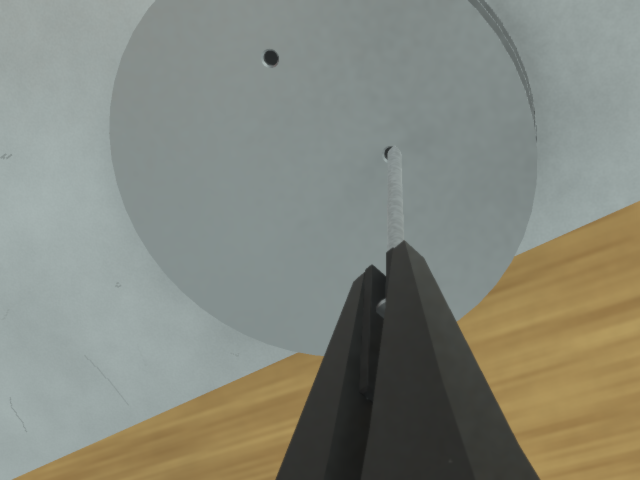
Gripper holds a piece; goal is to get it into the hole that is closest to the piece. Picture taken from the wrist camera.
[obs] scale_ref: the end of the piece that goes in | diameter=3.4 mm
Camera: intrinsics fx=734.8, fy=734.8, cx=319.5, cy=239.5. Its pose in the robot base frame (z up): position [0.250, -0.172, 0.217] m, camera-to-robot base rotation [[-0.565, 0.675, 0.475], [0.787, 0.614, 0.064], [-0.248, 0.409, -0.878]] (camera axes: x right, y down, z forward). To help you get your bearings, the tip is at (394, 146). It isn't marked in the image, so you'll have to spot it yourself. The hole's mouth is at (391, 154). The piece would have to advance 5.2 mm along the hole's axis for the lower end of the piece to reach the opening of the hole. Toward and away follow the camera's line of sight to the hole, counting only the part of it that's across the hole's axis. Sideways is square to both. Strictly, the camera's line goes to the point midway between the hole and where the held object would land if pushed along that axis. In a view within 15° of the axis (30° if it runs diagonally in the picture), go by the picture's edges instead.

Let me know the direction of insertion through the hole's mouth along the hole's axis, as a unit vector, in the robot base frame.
[0.00, 0.00, -1.00]
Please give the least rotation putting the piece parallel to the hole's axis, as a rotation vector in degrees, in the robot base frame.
[11, 1, 0]
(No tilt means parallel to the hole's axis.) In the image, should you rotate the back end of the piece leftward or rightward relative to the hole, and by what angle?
Leftward, 11°
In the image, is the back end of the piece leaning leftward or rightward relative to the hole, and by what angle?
Rightward, 11°
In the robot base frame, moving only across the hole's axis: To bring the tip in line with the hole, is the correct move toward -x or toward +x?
+x
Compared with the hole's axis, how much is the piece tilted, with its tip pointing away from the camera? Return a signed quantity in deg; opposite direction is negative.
-1
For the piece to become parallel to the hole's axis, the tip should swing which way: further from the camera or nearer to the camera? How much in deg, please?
Further, 1°
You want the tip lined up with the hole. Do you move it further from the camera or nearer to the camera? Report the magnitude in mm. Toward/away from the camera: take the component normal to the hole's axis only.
Further, 4.4 mm
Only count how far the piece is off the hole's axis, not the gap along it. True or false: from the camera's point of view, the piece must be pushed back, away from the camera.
True
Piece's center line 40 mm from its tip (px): (395, 223)
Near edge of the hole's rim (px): (394, 148)
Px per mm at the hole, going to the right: 3.8
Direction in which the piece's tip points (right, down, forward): [0.08, -0.51, 0.86]
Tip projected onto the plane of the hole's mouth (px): (397, 140)
